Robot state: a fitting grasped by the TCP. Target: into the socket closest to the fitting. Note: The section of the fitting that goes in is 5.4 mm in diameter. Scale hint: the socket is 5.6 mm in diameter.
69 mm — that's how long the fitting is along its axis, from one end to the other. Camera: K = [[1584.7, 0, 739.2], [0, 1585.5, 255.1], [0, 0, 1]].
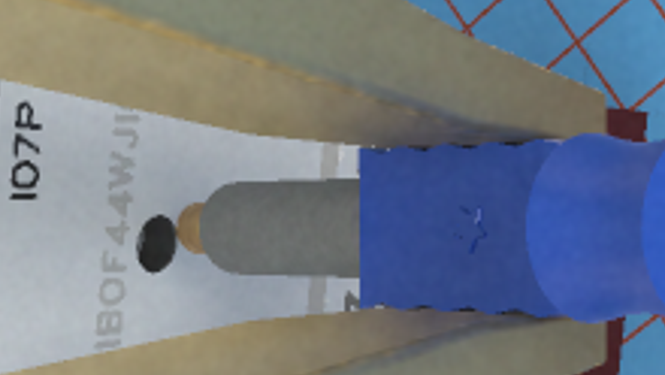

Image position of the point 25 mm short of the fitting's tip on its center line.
(348, 228)

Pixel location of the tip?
(198, 228)

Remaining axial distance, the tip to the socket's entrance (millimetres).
3.5 mm

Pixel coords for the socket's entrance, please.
(157, 244)

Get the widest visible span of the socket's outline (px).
54

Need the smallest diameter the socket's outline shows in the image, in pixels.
37

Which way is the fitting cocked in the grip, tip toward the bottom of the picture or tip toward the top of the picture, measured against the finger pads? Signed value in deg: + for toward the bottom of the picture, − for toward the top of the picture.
0.0

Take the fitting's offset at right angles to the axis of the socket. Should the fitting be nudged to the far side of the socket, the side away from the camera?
No

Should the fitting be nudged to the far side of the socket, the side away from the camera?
No

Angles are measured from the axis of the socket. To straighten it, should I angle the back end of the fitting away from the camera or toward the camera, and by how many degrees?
Away from the camera, 19.3 degrees

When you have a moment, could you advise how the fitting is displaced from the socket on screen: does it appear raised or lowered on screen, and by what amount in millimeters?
Raised, 2.3 mm

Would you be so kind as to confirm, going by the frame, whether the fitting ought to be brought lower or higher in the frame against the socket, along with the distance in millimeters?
Lower, 2.3 mm

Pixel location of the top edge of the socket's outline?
(162, 217)

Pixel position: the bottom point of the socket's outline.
(152, 270)

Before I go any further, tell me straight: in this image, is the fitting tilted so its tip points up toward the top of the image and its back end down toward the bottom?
No

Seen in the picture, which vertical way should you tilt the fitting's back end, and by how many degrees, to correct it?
Down, 5.0°

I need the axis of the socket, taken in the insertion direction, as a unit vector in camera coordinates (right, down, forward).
[-0.93, -0.14, 0.34]

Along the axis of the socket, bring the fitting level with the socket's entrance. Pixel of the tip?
(170, 223)
